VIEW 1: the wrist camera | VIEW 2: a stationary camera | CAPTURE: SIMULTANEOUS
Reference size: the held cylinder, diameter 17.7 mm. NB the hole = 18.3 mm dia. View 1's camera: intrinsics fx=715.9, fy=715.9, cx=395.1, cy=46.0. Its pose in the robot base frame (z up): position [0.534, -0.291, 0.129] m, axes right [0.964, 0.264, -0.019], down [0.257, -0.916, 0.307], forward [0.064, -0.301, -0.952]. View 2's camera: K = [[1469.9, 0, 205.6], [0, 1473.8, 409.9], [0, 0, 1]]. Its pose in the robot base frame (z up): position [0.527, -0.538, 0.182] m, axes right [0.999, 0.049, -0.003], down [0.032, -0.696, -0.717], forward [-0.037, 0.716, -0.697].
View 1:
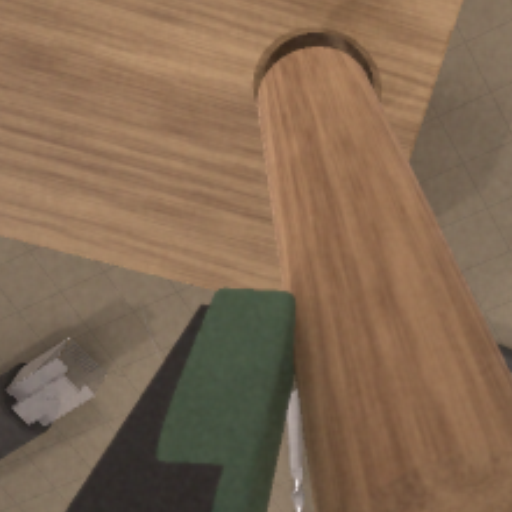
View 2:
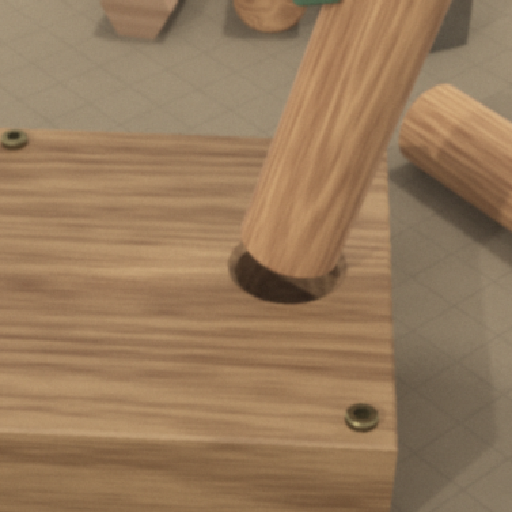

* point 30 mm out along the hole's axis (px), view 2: [294, 118]
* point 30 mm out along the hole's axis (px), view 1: [287, 177]
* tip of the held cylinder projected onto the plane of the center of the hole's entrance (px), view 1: [317, 87]
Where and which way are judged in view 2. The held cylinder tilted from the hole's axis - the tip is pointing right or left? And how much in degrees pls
16° left
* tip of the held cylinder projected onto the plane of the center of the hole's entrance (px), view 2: [287, 264]
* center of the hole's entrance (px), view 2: [287, 265]
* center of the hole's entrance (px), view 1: [317, 88]
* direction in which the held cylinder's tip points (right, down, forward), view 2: [-0.26, 0.67, 0.69]
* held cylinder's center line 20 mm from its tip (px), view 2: [324, 155]
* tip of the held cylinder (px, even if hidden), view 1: [314, 96]
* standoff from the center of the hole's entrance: 3.9 mm
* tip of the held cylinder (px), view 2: [288, 247]
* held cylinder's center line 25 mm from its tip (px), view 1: [340, 184]
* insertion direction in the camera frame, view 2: [0.00, 0.72, 0.70]
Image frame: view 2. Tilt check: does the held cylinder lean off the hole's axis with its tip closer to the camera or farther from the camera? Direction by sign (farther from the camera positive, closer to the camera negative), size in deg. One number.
1
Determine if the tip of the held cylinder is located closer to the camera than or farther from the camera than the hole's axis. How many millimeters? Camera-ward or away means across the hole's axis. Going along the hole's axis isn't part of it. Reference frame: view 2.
0.2 mm farther
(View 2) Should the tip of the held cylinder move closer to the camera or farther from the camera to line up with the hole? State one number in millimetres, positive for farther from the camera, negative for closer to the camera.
-0.2
